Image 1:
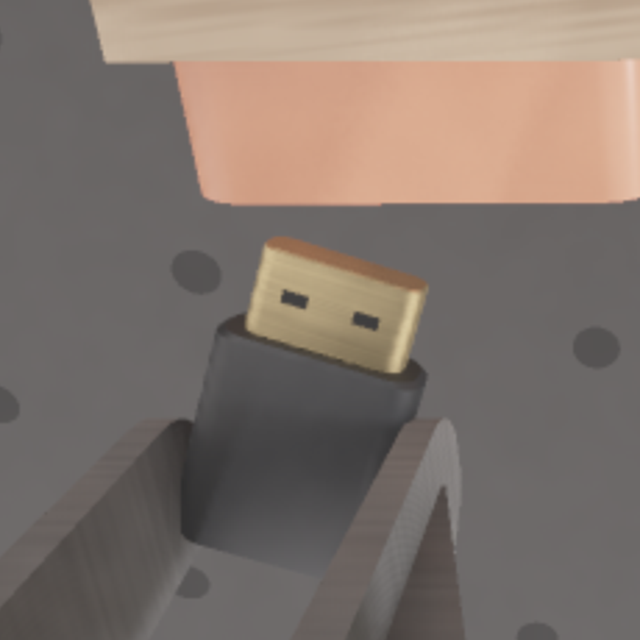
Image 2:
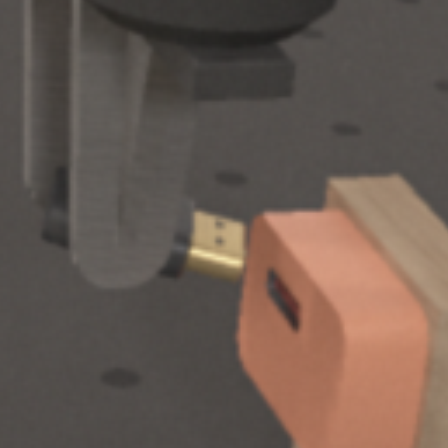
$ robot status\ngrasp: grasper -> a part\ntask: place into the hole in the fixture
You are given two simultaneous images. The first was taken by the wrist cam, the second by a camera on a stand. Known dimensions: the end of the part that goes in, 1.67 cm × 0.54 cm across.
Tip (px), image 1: (348, 262)
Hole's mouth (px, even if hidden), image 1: (397, 168)
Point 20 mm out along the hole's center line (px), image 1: (418, 333)
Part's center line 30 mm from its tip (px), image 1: (281, 516)
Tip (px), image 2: (240, 253)
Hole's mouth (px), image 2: (283, 299)
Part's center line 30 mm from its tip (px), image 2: (71, 207)
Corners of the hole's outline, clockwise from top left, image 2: (268, 263), (302, 307), (298, 337), (265, 291)
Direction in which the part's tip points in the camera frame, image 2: [0.92, 0.28, 0.29]
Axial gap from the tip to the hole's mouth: 7 mm
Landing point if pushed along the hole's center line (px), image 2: (280, 250)
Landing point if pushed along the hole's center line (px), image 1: (338, 195)

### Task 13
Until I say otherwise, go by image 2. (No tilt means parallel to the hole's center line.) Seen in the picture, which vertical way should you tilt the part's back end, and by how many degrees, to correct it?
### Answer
Down, 19°

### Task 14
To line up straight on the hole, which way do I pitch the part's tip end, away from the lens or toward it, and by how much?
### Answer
Away from the lens, 12°

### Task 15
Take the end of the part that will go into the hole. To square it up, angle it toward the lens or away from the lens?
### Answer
Away from the lens

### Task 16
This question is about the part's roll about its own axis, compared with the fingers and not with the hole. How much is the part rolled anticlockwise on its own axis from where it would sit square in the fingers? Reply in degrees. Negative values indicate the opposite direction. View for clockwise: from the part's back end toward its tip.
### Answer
-2

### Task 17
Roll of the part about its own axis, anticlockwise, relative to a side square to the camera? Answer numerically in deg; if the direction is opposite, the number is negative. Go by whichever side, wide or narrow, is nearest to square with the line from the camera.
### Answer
-23
